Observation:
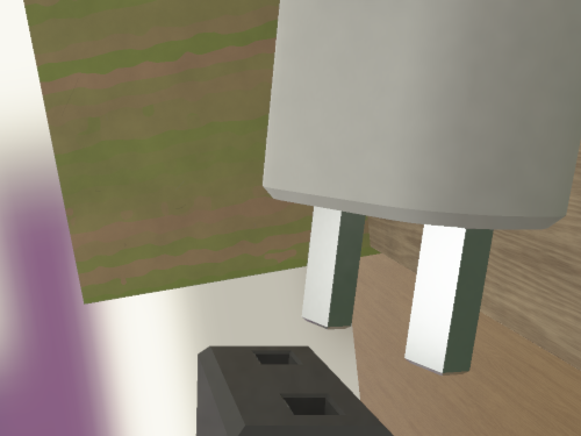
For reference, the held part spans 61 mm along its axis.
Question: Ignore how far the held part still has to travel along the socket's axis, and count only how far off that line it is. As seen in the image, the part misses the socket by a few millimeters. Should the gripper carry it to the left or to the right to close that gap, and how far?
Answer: To the left, 10 mm
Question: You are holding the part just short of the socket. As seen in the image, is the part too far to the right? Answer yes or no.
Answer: Yes
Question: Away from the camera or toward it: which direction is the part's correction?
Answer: Toward the camera.
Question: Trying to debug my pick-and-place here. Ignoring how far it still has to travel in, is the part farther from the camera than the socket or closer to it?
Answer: Farther
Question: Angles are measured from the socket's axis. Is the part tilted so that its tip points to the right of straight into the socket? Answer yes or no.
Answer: no
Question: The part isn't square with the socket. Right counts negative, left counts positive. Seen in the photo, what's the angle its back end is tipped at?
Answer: -3°
